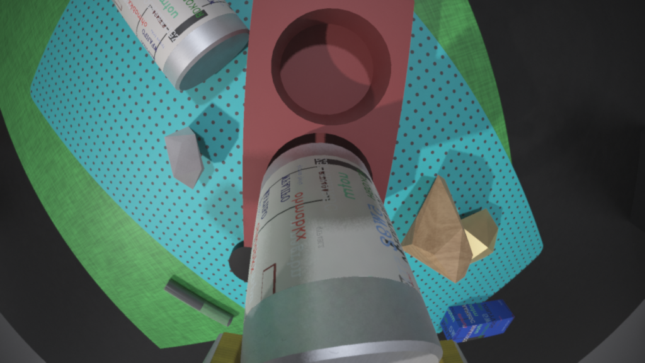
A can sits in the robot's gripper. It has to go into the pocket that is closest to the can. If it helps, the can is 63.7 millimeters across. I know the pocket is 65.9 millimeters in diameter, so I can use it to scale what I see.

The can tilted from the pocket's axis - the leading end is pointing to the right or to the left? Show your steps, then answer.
Leading end at (316, 191)
50 mm back along its center line: (325, 256)
If it were straight, that would be at (319, 240)
The difference has a component of 5.4 px to the right
At about 2.35 px/mm, that's 5.4 / 2.35 = 2.3 mm
Its rear end leans asin(2.3 / 50) = 3° that way, so its leading end points to the left
Final answer: left

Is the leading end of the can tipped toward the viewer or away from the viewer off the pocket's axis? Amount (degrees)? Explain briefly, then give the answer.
If it were straight, the can would be seen about 24° from end-on
It's seen about 35° from end-on
Its rear end leans 35 - 24 = 11° away from the viewer, so its leading end points toward the viewer
Final answer: 11 deg toward

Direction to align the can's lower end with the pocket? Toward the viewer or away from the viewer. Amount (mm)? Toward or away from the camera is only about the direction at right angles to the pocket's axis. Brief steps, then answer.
Leading end at (316, 191), pocket at (318, 187)
Gap along the axis ≈ 5.9 mm
Pushed straight in, it lands at (316, 187)
Its miss has a component of 0.5 px away from the viewer
Scale that way ≈ 1.54 px/mm
Offset = 0.5 / 1.54 = 0.3 mm
Final answer: 0.3 mm toward
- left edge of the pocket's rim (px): (264, 190)
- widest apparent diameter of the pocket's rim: 109 px
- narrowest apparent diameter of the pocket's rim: 100 px
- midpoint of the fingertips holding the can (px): (339, 355)
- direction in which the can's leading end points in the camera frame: [-0.09, -0.53, 0.84]
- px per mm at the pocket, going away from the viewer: 1.5
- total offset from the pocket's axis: 1.7 mm
